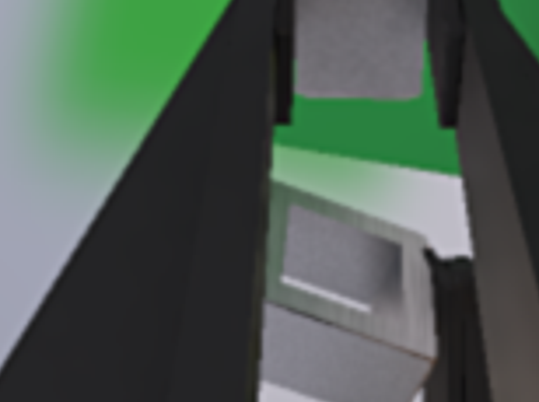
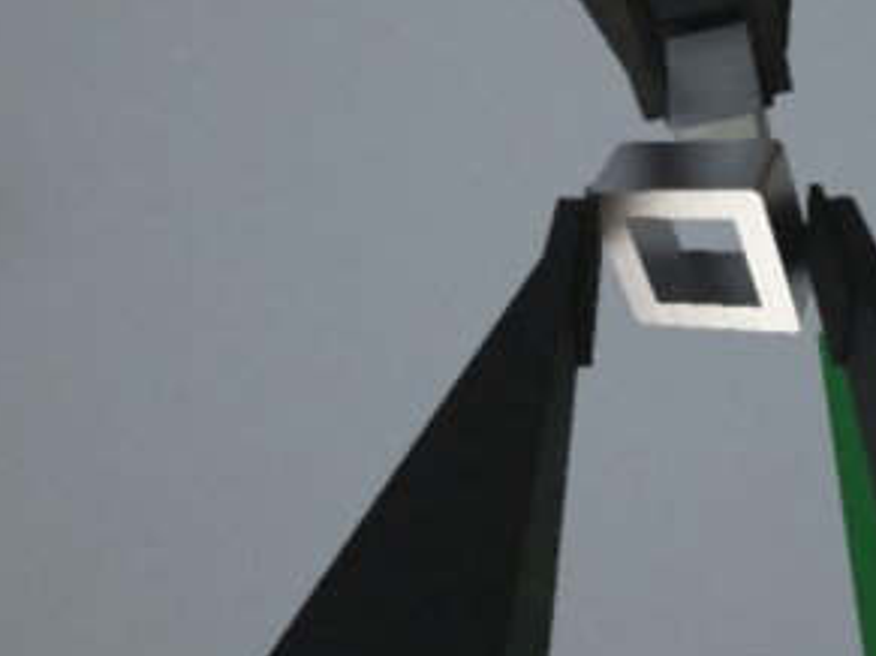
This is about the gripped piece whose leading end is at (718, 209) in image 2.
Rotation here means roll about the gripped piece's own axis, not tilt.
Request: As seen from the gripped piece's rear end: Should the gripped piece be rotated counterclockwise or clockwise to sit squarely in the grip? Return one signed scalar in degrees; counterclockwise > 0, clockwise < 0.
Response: -17
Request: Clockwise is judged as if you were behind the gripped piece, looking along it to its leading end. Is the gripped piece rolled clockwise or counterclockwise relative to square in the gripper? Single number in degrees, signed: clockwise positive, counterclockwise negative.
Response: -17
